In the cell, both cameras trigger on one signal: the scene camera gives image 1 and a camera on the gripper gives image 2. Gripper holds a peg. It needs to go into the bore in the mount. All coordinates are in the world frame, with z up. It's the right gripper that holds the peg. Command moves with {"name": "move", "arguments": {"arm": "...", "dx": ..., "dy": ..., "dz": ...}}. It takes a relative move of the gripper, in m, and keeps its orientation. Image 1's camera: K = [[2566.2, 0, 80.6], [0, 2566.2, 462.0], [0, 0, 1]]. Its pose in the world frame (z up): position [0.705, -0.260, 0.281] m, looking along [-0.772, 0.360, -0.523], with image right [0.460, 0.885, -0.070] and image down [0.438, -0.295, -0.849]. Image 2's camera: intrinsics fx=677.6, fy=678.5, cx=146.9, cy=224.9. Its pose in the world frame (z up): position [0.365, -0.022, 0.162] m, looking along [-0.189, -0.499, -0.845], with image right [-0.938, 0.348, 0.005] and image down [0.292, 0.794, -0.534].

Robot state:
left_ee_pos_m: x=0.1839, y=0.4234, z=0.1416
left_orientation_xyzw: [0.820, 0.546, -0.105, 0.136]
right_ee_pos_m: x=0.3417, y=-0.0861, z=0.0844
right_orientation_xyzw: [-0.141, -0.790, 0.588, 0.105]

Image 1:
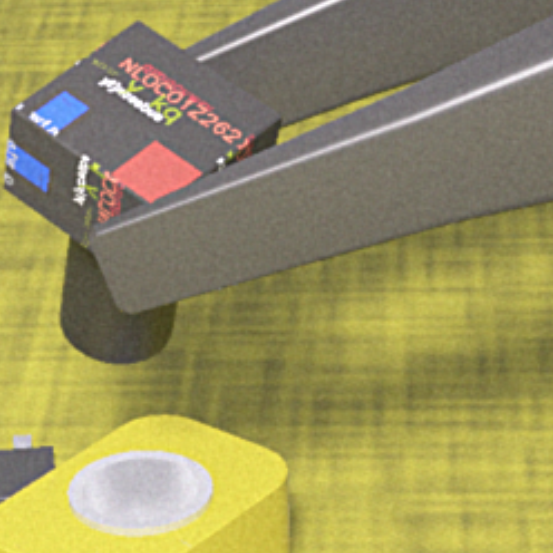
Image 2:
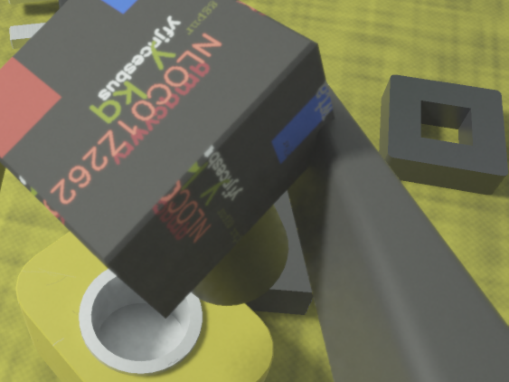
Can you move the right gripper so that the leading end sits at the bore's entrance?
{"name": "move", "arguments": {"arm": "right", "dx": 0.0166, "dy": -0.0054, "dz": -0.0248}}
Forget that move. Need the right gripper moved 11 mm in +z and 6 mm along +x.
{"name": "move", "arguments": {"arm": "right", "dx": 0.0060, "dy": 0.0000, "dz": 0.0110}}
